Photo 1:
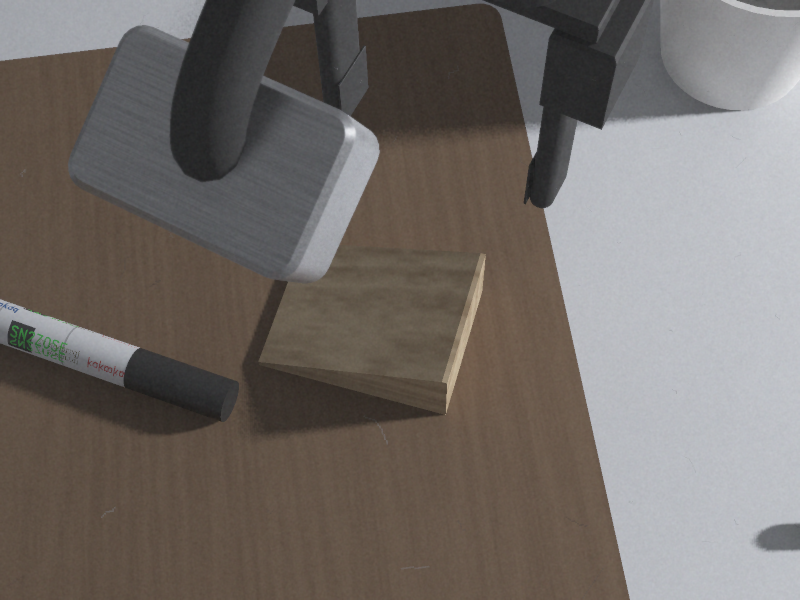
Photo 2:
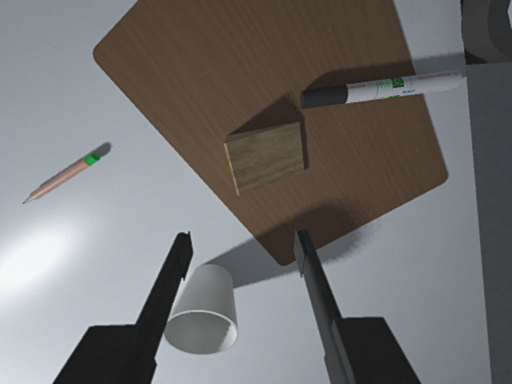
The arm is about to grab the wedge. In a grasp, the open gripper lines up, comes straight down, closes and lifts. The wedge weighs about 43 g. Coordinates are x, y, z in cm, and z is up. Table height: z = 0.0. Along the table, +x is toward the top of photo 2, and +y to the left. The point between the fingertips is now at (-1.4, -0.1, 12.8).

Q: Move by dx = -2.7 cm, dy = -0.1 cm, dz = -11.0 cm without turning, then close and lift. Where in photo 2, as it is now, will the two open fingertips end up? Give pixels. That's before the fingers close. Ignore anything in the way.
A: (219, 194) and (274, 193)

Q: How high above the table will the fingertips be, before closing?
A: 1.7 cm

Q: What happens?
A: It slips out as the fingers close.

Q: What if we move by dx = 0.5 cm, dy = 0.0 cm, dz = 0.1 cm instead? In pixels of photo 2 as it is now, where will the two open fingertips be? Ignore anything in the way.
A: (190, 236) and (295, 233)

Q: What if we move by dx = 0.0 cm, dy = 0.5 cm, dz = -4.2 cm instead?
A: (198, 205) and (278, 204)

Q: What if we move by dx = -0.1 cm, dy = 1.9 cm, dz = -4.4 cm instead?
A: (180, 205) and (259, 204)

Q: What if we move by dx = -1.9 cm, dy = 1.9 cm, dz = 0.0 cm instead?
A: (165, 267) and (261, 264)

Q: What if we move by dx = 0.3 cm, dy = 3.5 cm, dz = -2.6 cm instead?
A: (148, 213) and (237, 211)

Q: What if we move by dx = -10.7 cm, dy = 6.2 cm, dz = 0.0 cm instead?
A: (131, 349) and (207, 346)

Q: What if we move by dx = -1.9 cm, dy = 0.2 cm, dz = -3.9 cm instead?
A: (204, 228) and (281, 226)

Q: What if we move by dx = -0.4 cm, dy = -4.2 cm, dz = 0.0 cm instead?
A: (263, 245) and (363, 243)
